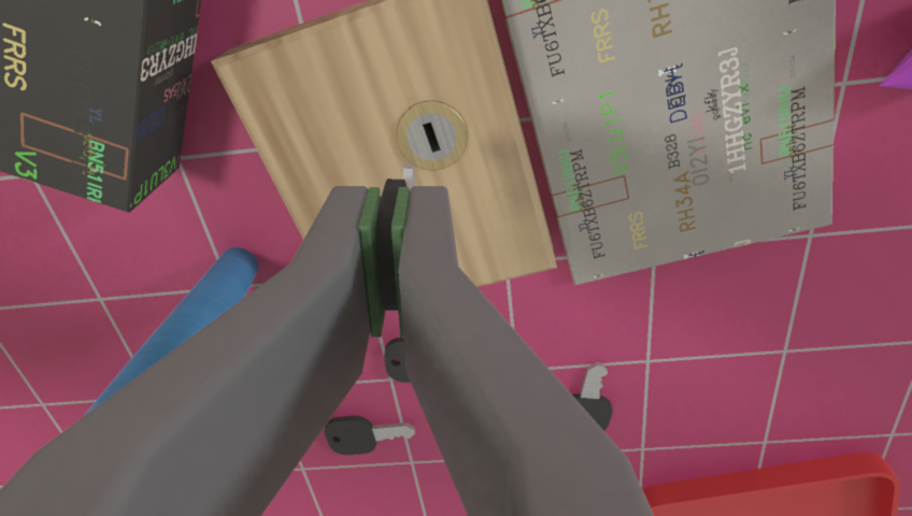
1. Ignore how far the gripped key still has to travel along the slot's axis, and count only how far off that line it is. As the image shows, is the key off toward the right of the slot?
No

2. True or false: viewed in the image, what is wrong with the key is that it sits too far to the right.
False

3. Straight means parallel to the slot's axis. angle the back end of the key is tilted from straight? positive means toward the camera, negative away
-3.1°

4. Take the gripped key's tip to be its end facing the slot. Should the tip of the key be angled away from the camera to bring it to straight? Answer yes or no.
yes

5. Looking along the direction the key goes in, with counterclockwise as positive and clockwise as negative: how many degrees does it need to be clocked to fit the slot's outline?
17.4°

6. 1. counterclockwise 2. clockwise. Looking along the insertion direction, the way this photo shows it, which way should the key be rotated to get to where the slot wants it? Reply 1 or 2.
1

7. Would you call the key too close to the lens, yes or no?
Yes
